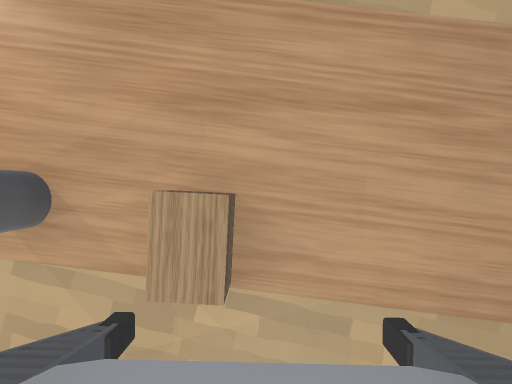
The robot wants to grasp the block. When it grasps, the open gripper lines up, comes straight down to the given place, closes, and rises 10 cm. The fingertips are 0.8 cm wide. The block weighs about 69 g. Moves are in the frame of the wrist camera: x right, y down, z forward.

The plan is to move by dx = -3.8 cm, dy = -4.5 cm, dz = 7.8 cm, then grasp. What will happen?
It's held firmly, and lifts cleanly.

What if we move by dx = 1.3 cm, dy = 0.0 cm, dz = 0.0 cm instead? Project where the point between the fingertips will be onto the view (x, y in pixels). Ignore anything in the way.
(290, 328)

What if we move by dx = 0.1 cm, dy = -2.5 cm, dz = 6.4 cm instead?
(259, 238)

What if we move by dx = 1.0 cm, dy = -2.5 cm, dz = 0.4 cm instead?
(281, 262)

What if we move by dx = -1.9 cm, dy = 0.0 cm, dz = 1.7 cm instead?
(216, 310)

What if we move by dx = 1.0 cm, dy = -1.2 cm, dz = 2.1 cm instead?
(278, 280)

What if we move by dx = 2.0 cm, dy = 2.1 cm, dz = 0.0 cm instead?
(307, 381)
